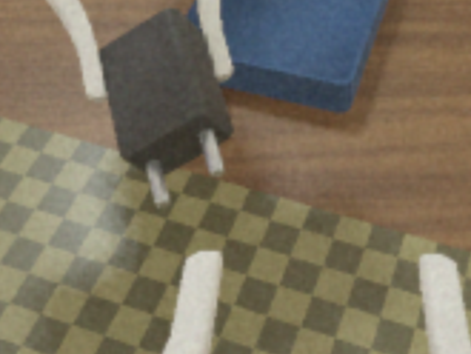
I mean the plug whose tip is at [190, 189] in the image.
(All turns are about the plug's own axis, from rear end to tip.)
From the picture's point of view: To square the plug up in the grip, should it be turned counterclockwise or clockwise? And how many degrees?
32° clockwise
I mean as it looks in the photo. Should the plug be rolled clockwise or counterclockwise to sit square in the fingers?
Clockwise
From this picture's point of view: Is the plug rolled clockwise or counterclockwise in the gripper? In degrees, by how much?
32° counterclockwise
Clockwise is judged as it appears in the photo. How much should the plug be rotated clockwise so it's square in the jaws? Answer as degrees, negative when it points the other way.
32
